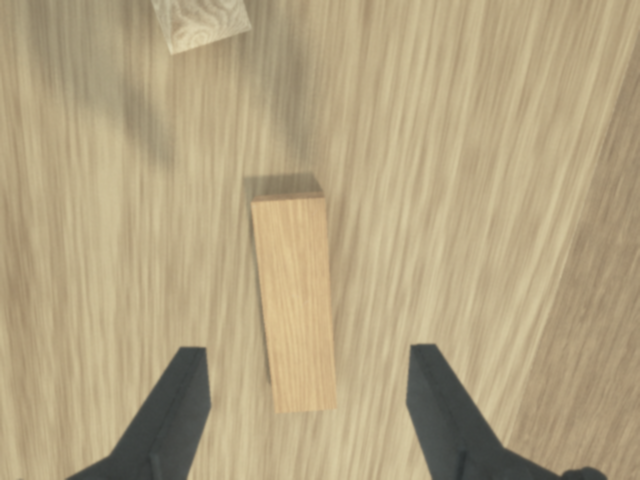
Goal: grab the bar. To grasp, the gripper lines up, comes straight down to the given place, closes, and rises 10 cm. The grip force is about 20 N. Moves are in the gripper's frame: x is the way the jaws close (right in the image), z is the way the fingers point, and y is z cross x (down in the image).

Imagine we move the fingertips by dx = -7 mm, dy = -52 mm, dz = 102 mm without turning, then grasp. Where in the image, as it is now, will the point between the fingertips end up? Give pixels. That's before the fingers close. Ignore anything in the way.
[294, 175]

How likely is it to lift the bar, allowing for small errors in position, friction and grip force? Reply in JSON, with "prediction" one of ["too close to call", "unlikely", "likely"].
{"prediction": "unlikely"}
